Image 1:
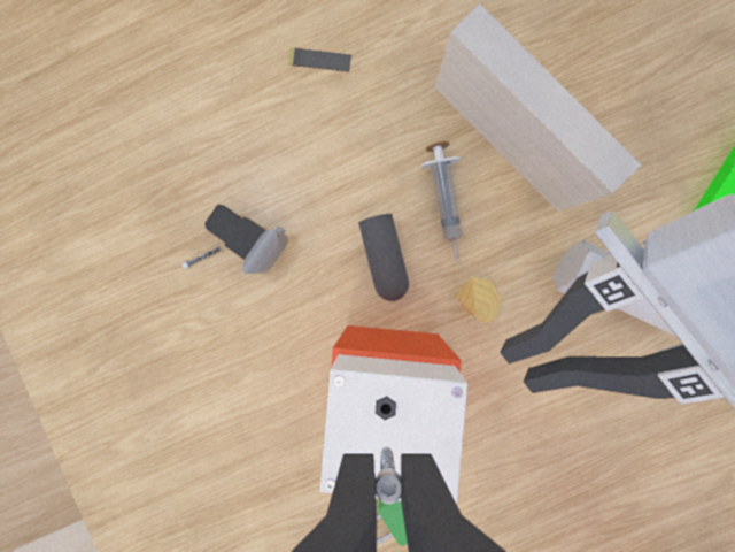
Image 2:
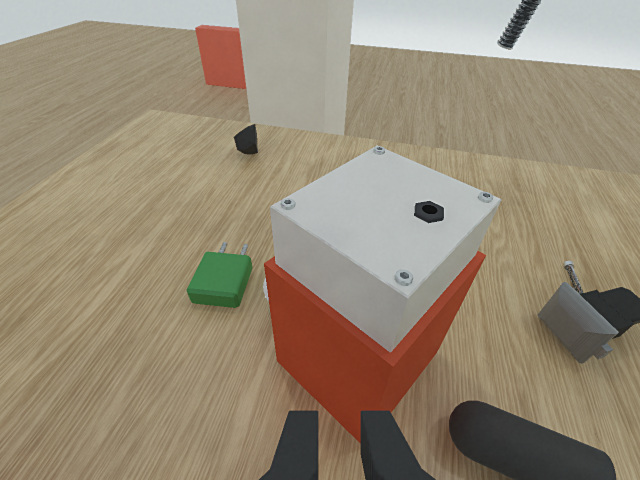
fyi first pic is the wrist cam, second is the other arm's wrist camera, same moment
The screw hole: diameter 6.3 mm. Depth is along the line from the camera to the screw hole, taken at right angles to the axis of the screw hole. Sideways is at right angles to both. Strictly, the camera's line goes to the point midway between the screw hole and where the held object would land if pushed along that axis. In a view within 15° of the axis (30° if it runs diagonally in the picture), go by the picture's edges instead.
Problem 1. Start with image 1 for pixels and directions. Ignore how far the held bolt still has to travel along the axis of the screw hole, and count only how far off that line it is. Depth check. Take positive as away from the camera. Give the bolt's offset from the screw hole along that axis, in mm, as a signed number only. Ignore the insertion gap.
-7

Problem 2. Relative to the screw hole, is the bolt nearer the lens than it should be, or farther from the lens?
Nearer

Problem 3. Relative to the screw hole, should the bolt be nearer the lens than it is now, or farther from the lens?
Farther

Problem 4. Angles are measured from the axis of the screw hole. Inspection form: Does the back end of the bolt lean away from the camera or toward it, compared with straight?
The back end leans 13.6° toward the camera.

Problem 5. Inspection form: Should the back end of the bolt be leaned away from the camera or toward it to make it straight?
The back end should be leaned 13.6° away from the camera.

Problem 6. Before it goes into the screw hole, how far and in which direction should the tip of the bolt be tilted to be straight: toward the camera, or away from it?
13.6° toward the camera
